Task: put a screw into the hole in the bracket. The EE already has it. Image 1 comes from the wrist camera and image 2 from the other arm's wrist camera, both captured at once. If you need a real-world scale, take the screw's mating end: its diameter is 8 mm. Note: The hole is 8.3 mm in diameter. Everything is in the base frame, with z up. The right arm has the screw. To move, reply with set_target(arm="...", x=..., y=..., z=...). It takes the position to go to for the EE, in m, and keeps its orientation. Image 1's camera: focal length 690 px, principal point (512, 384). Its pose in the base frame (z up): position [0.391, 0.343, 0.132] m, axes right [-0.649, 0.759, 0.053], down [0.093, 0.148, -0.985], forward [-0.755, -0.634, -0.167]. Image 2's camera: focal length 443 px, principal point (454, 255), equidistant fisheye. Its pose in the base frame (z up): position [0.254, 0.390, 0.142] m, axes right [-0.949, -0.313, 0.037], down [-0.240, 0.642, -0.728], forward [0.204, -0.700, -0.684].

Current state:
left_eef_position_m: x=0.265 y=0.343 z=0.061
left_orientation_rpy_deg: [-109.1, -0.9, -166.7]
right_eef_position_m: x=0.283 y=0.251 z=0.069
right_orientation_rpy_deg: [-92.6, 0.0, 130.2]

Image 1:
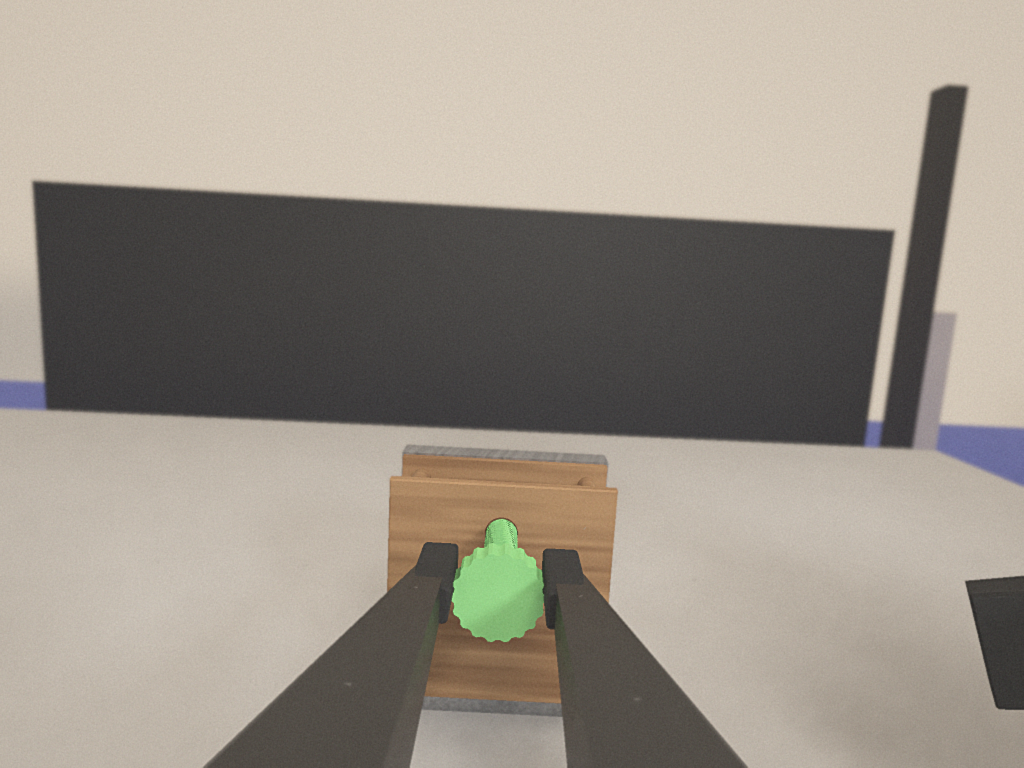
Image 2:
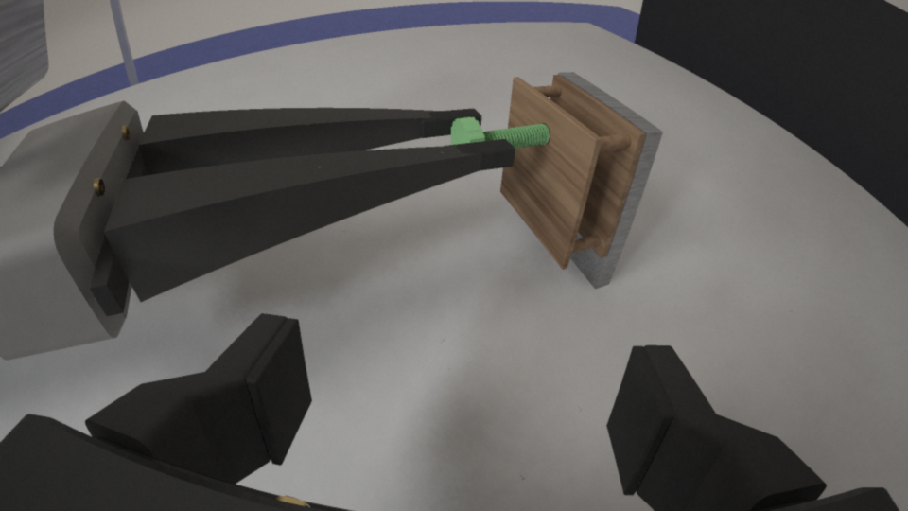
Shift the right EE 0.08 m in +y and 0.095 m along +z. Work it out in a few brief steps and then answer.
Now at x=0.283 y=0.251 z=0.069
Move by x=0.000 y=0.080 z=0.095
x: 0.283 + 0.000 = 0.283
y: 0.251 + 0.080 = 0.331
z: 0.069 + 0.095 = 0.164
So: set_target(arm="right", x=0.283, y=0.331, z=0.164)
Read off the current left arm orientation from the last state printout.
[-109.1, -0.9, -166.7]
